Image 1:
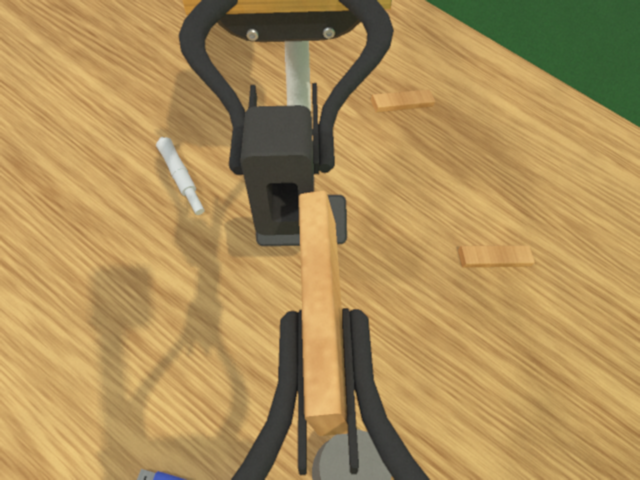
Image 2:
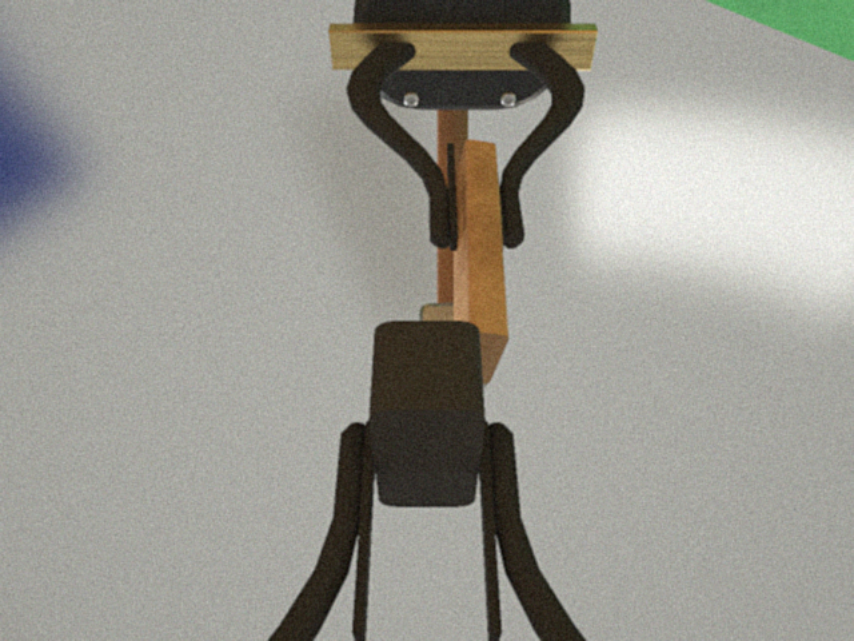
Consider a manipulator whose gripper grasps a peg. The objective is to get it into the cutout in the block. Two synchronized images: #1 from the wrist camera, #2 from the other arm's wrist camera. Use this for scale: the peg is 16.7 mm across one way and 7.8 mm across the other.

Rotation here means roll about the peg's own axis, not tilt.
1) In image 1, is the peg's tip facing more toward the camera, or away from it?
away
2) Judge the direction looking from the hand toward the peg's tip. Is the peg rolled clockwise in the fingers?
no
